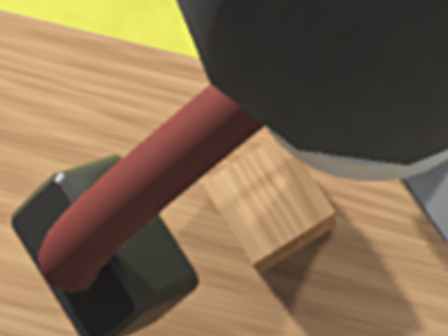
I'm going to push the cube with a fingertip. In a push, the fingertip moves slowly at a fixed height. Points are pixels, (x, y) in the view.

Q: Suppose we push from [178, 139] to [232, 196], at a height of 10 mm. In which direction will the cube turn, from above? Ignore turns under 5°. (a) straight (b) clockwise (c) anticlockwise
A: c
